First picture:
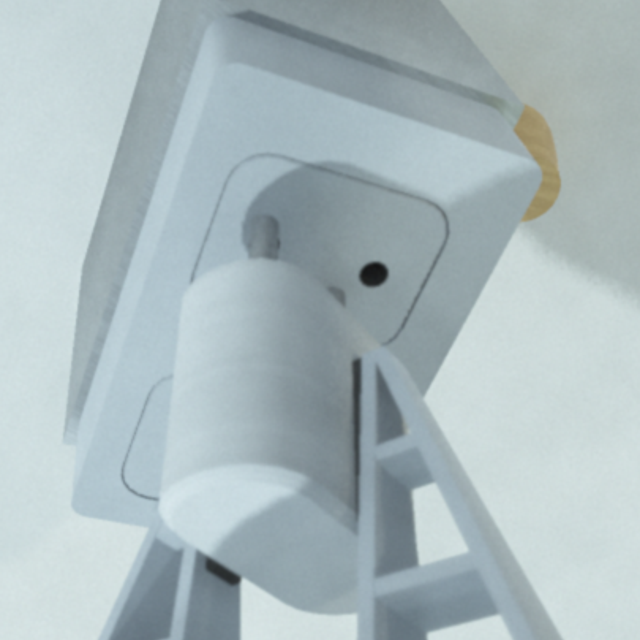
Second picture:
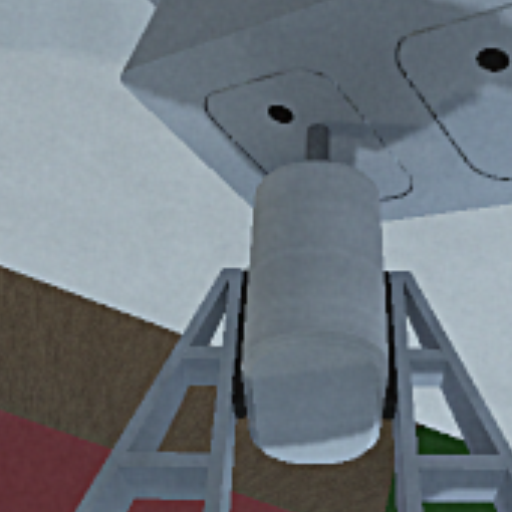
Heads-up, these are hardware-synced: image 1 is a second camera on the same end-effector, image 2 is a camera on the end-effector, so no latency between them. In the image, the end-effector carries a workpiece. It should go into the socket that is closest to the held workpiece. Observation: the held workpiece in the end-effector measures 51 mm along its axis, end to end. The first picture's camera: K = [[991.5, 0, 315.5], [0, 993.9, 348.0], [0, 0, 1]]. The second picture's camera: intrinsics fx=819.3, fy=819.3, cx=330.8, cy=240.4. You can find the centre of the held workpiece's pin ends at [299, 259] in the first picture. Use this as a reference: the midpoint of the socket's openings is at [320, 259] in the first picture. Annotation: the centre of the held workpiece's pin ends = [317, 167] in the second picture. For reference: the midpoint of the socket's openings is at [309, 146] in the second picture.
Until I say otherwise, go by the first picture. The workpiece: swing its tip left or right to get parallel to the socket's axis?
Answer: Left

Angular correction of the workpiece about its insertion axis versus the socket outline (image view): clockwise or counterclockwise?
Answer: counterclockwise

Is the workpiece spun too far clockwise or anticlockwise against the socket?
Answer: clockwise
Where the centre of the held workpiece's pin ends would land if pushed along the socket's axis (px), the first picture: [298, 253]
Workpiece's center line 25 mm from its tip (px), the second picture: [316, 273]

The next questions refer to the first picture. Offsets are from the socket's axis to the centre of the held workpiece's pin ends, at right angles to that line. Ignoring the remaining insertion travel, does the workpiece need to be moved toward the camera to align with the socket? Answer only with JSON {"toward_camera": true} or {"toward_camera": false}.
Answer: {"toward_camera": false}
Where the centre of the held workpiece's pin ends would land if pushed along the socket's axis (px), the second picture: [320, 159]
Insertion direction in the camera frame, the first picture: [-0.13, -0.58, 0.81]

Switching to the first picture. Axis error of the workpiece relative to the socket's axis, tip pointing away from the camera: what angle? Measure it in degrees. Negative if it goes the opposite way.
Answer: -13.6
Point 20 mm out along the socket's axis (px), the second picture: [279, 234]
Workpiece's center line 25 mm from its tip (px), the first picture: [298, 387]
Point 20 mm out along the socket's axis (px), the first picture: [339, 330]
